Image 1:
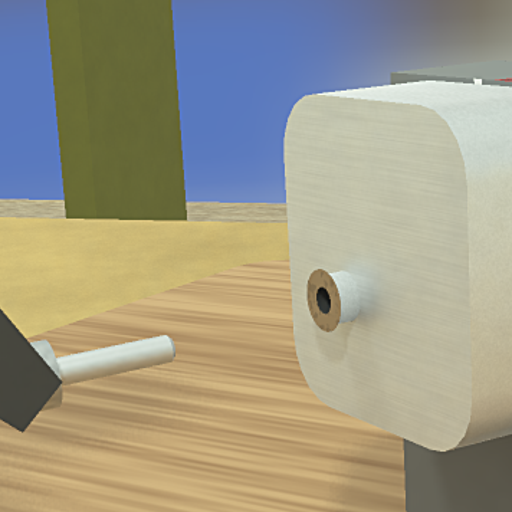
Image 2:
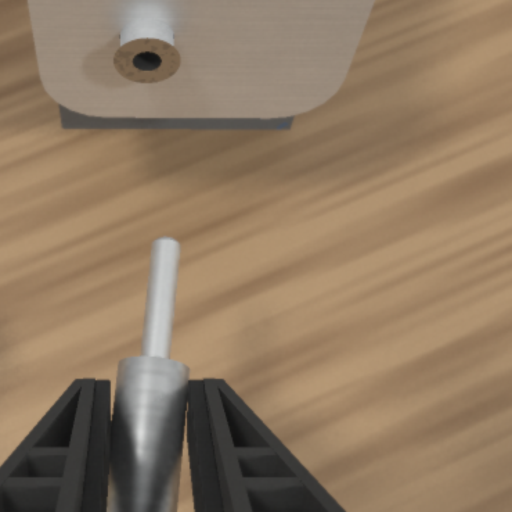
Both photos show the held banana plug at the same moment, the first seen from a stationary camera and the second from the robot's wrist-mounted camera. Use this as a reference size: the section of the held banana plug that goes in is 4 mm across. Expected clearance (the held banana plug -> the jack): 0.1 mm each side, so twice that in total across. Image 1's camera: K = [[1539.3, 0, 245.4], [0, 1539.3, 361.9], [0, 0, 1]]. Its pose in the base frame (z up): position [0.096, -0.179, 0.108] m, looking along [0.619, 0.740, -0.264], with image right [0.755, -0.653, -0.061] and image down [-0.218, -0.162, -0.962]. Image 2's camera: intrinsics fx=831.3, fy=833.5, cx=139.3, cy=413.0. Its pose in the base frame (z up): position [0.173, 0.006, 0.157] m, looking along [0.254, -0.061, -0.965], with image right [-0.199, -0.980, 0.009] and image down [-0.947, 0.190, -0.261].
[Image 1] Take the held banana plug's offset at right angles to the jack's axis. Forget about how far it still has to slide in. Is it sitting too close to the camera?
Yes
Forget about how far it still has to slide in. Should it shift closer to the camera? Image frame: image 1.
No
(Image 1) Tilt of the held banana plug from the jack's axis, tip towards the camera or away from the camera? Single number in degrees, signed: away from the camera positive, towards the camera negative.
-6
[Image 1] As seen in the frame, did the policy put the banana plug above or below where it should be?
Below
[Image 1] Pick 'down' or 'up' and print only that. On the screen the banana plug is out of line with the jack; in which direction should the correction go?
up
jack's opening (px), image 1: x=323, y=300
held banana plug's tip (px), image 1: x=171, y=347
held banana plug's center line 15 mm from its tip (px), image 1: x=71, y=369
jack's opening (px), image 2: x=147, y=61
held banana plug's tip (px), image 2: x=166, y=241
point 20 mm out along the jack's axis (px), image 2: x=147, y=185
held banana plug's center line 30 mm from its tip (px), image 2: x=145, y=456
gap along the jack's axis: 27.4 mm
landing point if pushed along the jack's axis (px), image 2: x=165, y=70
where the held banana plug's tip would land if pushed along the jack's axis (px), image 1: x=333, y=315
